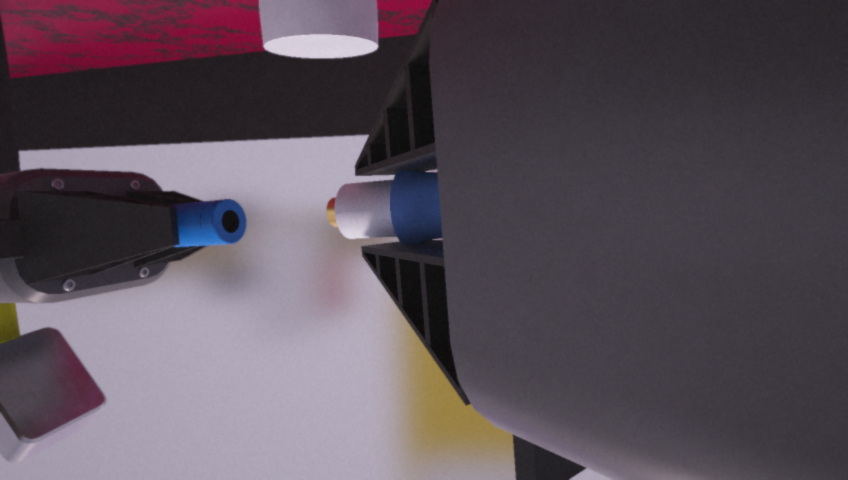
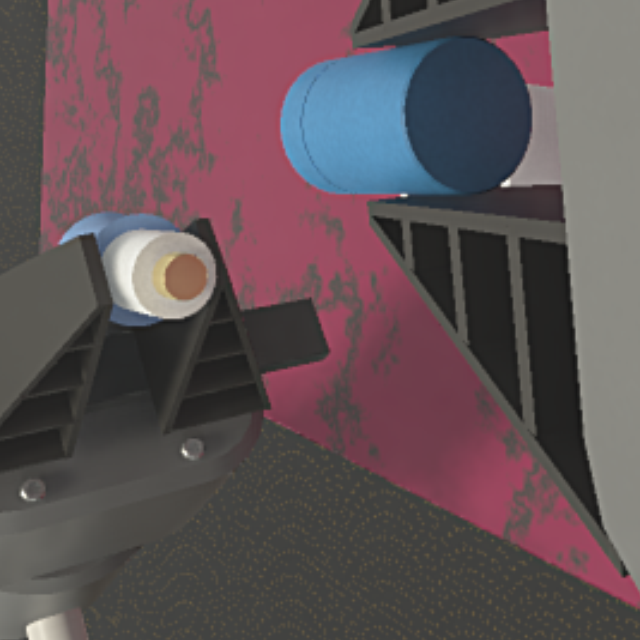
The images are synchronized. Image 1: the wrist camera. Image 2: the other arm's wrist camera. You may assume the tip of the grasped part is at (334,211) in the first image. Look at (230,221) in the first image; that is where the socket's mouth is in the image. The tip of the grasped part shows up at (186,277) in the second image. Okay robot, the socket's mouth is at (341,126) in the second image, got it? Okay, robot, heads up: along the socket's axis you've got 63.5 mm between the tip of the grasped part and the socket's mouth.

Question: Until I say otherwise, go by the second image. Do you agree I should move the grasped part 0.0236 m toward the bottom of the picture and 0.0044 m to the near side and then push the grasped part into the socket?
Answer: No. That move goes the wrong way. Shift the grasped part 0.0236 m toward the top of the picture and 0.0044 m to the near side. Then guide it straight in.
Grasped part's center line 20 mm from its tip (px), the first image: (396,208)
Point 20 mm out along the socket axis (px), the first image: (271,218)
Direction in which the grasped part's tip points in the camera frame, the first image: [-0.92, 0.04, 0.40]
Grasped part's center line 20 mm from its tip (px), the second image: (146,270)
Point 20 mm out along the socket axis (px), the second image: (276,132)
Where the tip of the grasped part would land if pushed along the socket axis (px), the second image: (361,308)
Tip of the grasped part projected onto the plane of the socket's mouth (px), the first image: (177,224)
